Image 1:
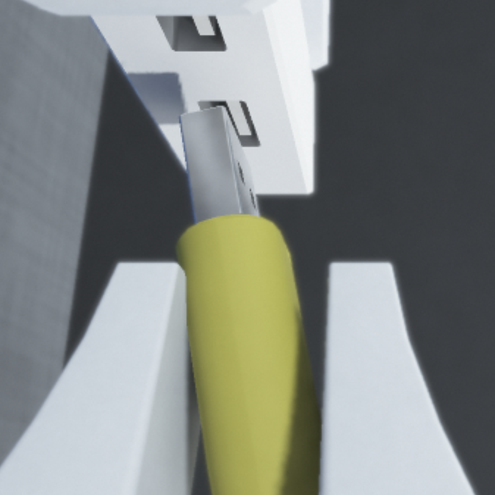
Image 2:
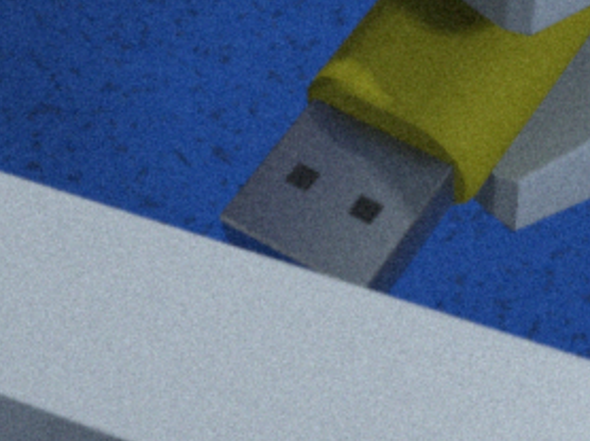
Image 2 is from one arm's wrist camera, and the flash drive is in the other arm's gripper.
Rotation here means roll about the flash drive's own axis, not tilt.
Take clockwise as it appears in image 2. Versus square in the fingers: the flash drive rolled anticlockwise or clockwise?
clockwise
